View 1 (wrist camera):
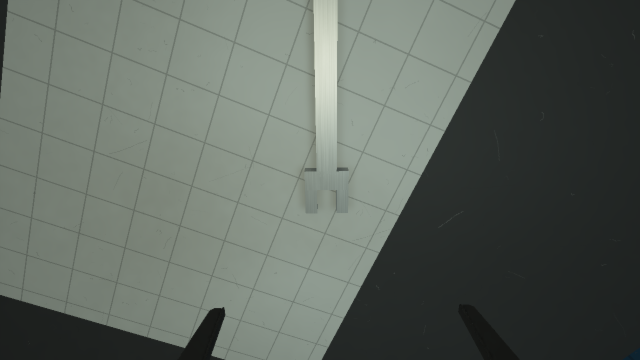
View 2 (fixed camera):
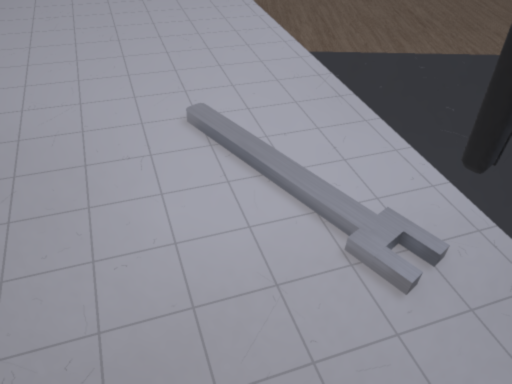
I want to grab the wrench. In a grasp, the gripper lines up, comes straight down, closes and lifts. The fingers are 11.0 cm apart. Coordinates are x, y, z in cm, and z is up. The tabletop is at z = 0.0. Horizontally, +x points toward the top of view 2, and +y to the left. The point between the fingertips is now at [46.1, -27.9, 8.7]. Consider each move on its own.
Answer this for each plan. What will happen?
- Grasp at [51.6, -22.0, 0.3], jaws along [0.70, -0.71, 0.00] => It's held firmly, and lifts cleanly.
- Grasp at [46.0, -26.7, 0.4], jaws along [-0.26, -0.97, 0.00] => A finger catches its edge, and pushes it aside.
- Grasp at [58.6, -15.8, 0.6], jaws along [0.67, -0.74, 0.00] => The fingers miss it, and close on air.
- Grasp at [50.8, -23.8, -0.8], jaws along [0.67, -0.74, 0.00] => A finger hits the table on the way in.
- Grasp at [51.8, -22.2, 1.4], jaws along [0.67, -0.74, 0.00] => The fingers miss it, and close on air.
